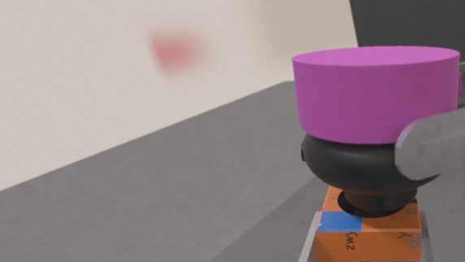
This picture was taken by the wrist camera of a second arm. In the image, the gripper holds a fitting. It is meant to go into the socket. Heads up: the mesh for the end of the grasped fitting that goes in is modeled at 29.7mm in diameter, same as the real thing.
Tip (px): [381, 192]
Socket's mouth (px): [372, 197]
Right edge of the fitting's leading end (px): [415, 191]
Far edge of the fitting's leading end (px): [380, 177]
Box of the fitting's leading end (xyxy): [346, 177, 415, 211]
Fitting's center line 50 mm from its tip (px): [376, 69]
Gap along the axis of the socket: 0.006 m
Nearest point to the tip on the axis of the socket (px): [372, 186]
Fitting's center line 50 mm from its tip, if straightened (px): [380, 69]
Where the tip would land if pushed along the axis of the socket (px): [381, 204]
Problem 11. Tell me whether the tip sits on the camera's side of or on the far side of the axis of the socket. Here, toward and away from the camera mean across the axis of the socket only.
Camera's side
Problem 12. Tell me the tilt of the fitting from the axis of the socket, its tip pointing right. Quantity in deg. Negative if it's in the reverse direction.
+1.5
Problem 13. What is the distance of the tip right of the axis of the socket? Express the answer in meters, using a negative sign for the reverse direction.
+0.004
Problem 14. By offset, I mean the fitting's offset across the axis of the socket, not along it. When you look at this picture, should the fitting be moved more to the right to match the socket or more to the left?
left
